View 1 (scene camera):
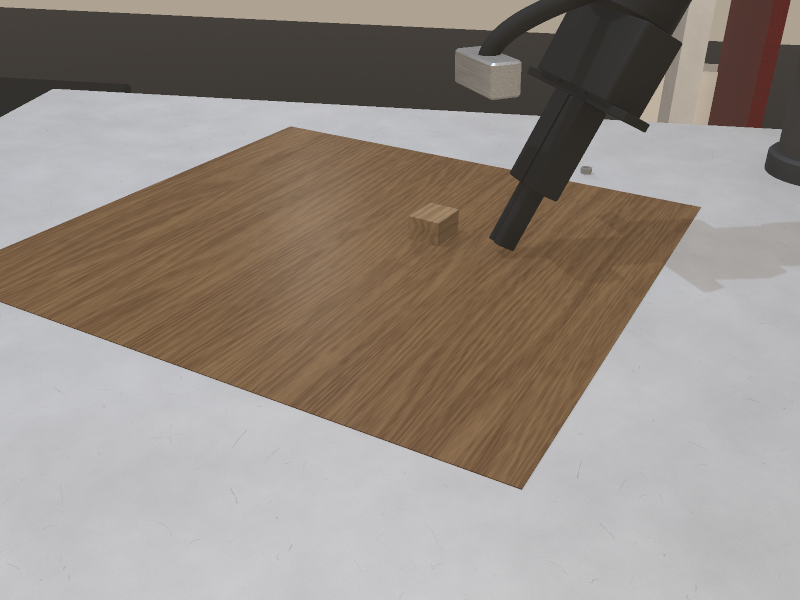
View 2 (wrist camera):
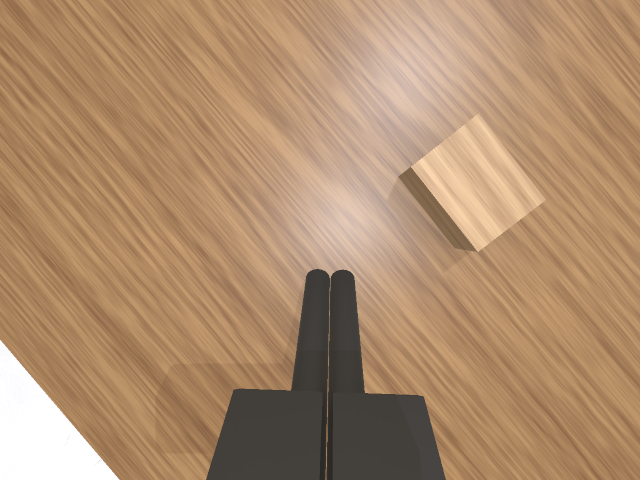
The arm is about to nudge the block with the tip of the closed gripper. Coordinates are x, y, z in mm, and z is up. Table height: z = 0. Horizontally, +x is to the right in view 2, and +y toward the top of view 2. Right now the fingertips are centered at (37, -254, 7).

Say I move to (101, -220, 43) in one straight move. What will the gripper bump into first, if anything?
Nothing

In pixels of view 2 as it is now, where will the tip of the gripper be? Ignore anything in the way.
(612, 174)
